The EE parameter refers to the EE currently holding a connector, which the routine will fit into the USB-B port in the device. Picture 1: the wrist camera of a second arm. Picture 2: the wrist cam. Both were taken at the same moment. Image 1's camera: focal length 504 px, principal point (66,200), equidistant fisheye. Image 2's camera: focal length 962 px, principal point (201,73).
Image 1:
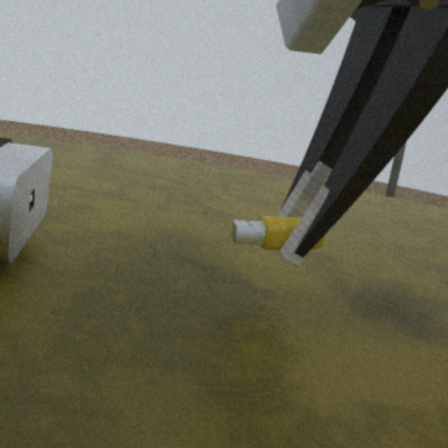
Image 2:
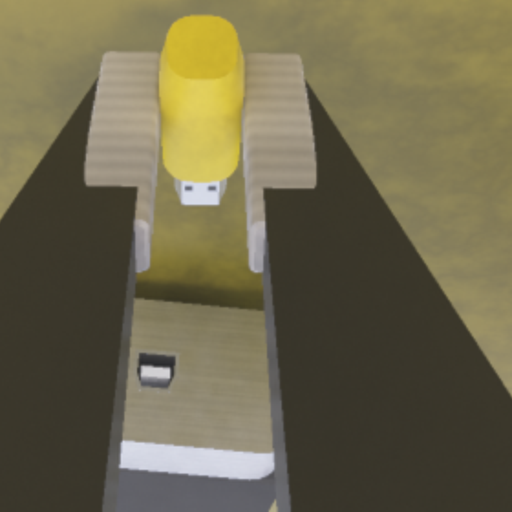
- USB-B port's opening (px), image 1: (32,199)
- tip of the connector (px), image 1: (233,231)
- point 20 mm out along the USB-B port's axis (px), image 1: (81,207)
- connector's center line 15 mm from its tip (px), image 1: (269,233)
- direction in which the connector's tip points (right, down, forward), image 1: [-1.00, -0.05, 0.08]
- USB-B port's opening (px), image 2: (155,370)
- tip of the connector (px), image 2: (200,184)
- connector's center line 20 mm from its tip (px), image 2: (201,118)
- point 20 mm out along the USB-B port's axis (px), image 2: (161,334)
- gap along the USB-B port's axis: 81 mm
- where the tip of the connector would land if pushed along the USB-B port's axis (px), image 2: (167,373)
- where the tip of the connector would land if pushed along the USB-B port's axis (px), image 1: (30,200)
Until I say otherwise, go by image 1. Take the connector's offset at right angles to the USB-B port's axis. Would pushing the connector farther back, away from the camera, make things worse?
No
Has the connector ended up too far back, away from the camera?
No
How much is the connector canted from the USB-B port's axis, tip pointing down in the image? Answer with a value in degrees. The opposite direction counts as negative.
6
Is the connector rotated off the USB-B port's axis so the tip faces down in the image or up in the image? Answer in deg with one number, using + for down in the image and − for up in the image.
6
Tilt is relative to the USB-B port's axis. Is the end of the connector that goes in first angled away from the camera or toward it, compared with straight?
toward
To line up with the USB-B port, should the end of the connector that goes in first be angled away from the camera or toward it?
away
